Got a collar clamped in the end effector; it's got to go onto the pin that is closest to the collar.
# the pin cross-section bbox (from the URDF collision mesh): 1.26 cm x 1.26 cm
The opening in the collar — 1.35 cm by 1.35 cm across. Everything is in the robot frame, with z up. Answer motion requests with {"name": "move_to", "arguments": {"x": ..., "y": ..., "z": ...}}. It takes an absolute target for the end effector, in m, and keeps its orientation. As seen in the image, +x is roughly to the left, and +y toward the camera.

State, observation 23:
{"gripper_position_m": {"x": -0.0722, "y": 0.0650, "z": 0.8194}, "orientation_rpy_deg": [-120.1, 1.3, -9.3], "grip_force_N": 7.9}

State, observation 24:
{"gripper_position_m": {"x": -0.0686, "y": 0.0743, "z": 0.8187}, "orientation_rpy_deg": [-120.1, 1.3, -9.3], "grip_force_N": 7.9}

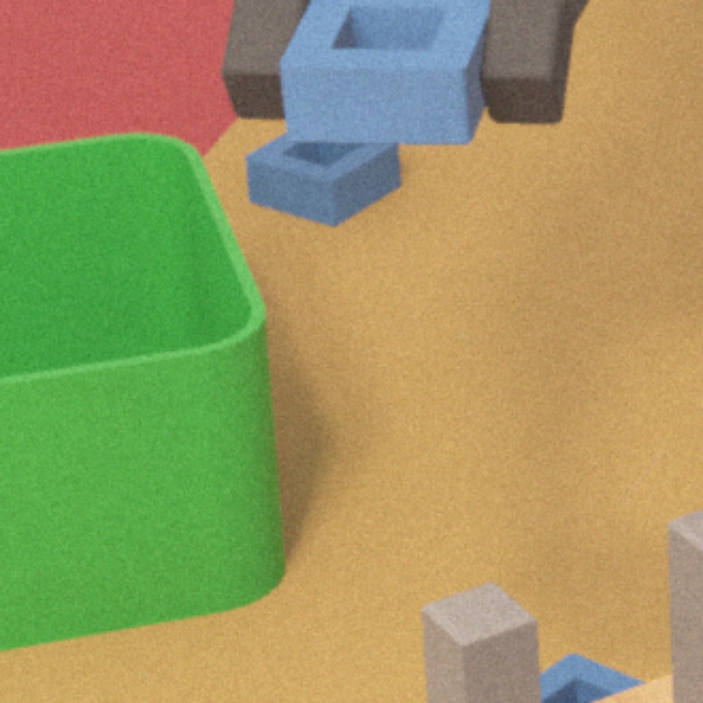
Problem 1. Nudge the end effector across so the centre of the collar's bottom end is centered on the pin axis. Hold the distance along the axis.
{"name": "move_to", "arguments": {"x": -0.0758, "y": 0.0698, "z": 0.8187}}

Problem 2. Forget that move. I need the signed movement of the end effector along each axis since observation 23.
{"x": 0.0036, "y": 0.0093, "z": -0.0007}
